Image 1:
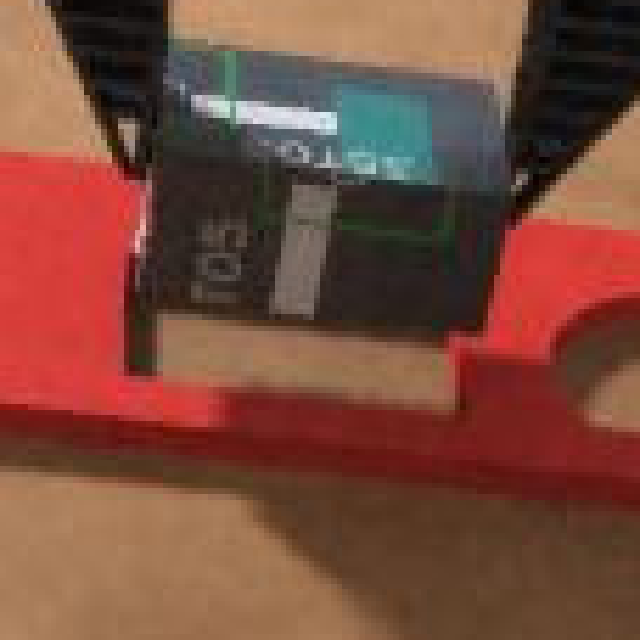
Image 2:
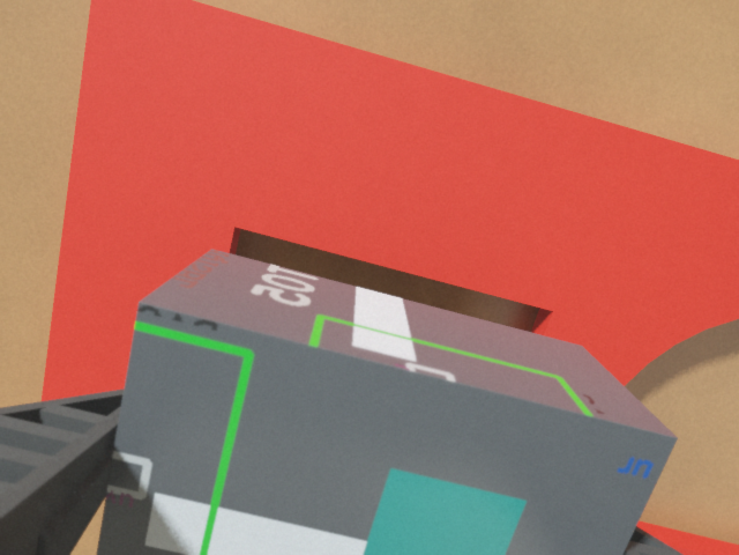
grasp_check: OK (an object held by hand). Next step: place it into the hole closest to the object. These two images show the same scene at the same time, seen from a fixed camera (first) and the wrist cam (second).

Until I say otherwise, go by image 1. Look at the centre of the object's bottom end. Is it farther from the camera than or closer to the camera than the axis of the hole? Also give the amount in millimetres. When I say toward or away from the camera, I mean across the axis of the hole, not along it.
closer, 0.3 mm

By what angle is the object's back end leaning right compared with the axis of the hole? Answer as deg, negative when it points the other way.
0

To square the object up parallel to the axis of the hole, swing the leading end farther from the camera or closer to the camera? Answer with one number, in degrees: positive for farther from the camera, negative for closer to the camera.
0

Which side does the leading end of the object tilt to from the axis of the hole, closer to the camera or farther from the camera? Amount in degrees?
0°

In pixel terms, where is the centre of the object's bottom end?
(307, 255)

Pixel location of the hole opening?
(293, 332)

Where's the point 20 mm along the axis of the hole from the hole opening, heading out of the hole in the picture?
(311, 231)

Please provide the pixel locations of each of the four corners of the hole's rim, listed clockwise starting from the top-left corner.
(125, 250), (450, 292), (469, 417), (123, 375)

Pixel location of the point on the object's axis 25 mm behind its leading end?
(331, 124)

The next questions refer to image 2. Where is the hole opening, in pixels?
(364, 379)

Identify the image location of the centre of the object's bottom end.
(364, 421)

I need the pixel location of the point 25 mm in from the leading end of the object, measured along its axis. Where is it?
(363, 530)

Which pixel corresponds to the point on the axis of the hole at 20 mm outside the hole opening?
(364, 435)

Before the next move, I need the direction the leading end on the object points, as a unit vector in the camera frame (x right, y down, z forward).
[0.00, -0.26, 0.96]

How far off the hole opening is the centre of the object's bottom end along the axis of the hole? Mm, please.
15.5 mm

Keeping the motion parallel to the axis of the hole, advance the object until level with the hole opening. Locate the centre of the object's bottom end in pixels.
(364, 380)

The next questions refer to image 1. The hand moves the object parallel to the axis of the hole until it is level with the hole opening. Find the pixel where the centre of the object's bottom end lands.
(292, 333)
